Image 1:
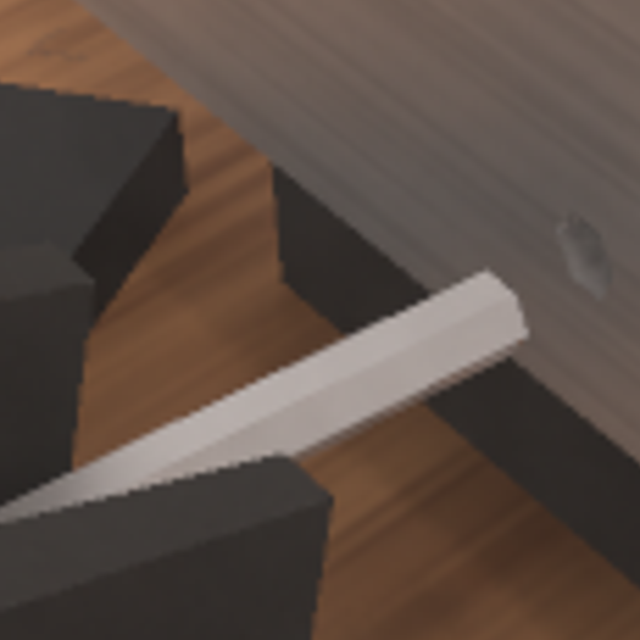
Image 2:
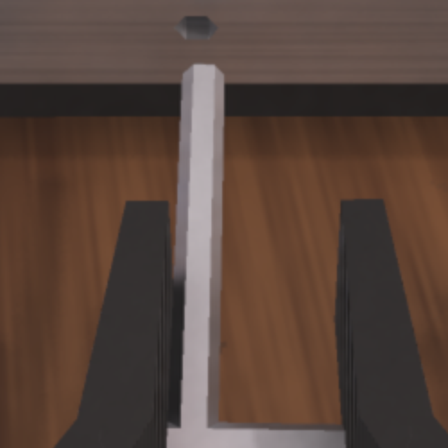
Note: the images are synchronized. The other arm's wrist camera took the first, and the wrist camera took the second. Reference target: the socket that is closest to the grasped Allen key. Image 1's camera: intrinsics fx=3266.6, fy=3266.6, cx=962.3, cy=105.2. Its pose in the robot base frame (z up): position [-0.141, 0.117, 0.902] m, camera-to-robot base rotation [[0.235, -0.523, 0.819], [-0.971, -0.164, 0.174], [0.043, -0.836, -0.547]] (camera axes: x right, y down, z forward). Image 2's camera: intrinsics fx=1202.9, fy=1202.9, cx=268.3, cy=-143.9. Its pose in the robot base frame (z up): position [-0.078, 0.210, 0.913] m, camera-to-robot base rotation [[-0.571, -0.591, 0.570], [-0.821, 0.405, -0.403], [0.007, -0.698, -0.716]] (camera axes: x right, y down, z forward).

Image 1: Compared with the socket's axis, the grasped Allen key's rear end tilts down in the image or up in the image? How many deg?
Down, 2 deg
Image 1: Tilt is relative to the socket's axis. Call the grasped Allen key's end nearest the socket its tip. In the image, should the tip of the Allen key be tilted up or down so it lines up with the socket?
down
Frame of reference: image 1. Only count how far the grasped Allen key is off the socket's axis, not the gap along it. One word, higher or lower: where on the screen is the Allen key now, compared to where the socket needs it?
lower
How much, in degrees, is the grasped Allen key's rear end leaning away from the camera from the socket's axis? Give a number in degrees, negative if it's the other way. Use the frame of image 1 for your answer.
1
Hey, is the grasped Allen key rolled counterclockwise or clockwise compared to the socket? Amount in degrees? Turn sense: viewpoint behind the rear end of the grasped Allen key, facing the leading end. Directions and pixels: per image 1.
Clockwise, 5 deg
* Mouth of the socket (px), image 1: (584, 254)
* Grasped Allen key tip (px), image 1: (504, 309)
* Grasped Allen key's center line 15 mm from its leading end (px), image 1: (265, 428)
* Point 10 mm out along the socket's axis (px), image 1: (433, 322)
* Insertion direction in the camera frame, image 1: [0.74, -0.34, 0.58]
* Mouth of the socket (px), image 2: (196, 28)
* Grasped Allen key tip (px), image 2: (203, 72)
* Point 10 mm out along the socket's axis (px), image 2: (193, 99)
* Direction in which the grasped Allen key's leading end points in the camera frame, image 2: [-0.01, -0.74, 0.67]
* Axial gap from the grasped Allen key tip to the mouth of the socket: 6.1 mm
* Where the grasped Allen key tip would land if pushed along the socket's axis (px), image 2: (205, 29)
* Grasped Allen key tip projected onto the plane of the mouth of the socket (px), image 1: (596, 268)
